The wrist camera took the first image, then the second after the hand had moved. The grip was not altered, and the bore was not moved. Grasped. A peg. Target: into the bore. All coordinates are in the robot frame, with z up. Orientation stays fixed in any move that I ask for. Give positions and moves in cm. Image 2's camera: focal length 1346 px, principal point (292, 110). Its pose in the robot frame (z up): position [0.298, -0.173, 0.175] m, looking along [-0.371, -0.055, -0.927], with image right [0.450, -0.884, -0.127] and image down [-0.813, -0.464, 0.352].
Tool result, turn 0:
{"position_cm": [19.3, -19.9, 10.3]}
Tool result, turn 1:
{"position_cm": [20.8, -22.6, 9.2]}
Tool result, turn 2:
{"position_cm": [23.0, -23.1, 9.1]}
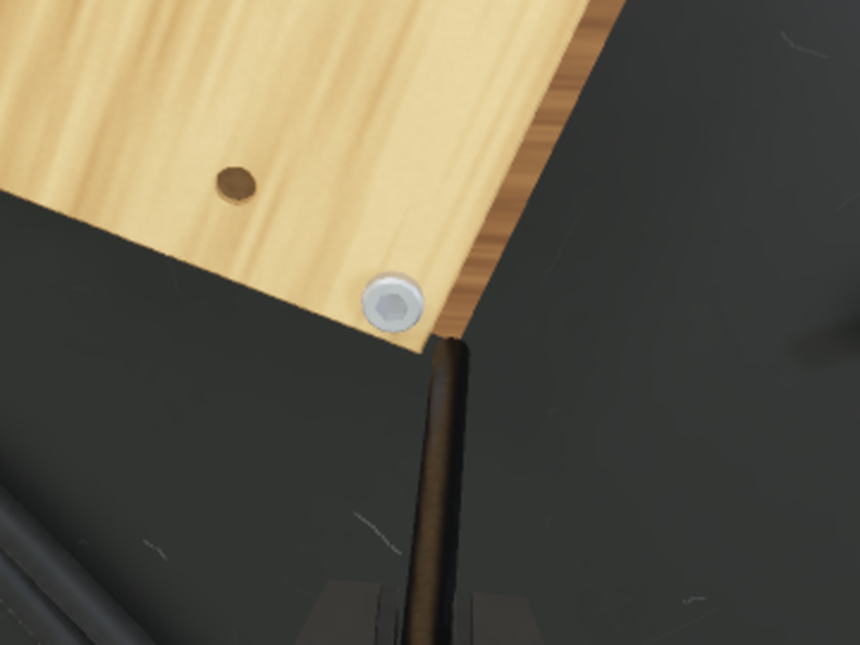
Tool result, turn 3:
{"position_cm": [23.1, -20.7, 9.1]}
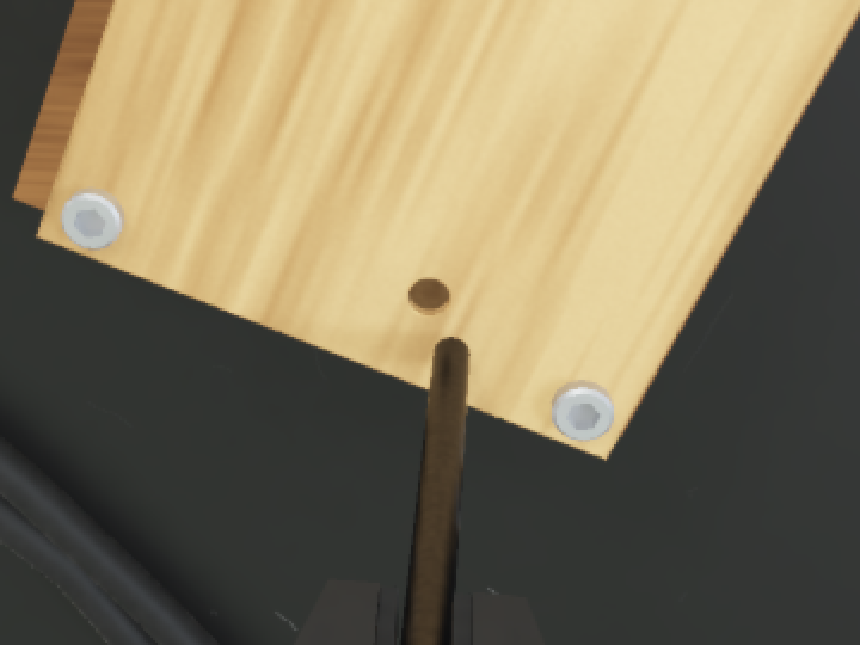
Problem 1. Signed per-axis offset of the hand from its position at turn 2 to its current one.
[0.1, 2.4, 0.0]
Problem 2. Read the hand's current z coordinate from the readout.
9.1
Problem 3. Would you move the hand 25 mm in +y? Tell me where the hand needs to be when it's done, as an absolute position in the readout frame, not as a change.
[23.1, -18.2, 9.1]
